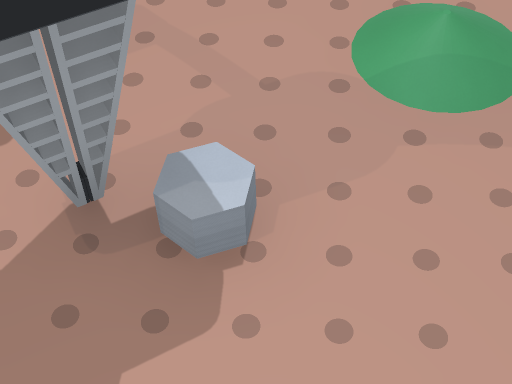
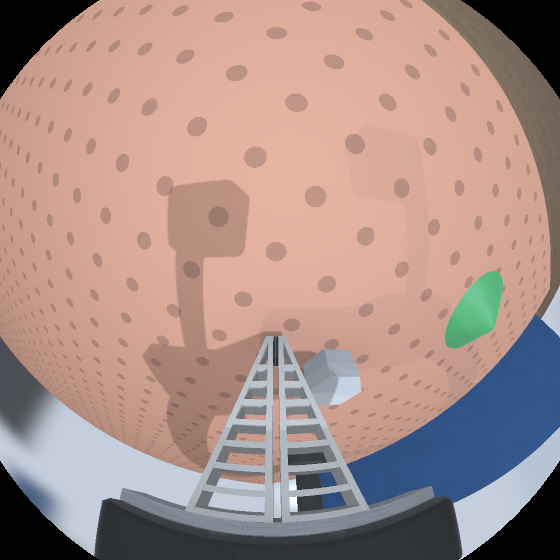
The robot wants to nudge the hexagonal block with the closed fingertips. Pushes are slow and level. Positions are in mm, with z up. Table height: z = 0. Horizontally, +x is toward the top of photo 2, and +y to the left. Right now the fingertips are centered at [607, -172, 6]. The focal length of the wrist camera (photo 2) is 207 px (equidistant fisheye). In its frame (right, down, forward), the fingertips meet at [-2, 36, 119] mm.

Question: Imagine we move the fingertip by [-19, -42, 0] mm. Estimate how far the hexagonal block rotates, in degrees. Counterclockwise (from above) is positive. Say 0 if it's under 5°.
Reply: -45

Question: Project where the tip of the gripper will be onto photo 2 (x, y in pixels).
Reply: [338, 358]

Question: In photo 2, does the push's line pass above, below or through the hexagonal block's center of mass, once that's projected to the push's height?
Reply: Above it

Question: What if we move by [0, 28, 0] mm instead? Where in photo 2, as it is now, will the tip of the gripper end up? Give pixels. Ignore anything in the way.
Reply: [228, 340]

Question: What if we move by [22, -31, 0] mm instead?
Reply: [332, 311]
